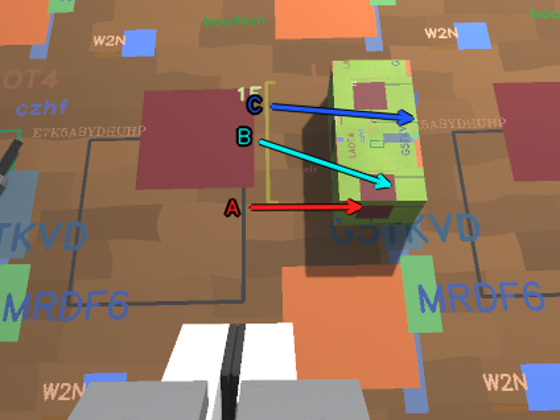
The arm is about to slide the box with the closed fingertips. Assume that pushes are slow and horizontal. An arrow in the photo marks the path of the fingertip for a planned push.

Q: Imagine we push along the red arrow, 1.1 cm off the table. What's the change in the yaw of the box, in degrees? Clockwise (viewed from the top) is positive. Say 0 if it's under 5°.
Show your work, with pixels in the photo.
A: The push goes from (252, 207) to (359, 206).
In the photo, it goes mostly right.
The center of mass is at (371, 142). Projected to the push's height, it's at (370, 147).
The push's line passes below the center of mass.
Pushing right, below the center of mass, turns it counterclockwise.
Answer: -24
